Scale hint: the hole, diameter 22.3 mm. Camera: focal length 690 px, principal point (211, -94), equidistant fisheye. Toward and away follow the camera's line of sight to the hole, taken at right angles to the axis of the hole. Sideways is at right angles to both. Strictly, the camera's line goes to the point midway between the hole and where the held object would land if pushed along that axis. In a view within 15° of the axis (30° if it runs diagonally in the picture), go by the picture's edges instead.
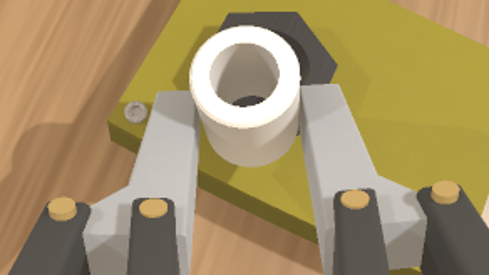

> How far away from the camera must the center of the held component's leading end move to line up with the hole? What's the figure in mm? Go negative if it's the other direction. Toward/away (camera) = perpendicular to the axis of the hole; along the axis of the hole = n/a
18

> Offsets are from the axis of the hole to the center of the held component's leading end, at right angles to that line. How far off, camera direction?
18 mm too close to the camera.

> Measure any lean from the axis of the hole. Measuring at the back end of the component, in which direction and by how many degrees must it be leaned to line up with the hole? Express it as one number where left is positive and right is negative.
-10°

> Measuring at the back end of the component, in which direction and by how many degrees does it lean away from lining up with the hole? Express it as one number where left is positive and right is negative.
+10°

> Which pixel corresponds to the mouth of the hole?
(268, 67)

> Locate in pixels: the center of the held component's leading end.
(251, 122)

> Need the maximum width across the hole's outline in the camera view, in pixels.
85

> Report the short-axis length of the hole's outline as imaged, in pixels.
78

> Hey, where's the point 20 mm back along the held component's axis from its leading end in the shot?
(247, 93)

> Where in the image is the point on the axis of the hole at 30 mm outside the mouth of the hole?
(289, 17)

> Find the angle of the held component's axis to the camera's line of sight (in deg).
19

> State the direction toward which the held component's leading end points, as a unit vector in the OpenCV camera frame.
[0.10, 0.59, 0.80]

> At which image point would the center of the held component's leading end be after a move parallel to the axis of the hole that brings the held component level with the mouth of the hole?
(247, 132)
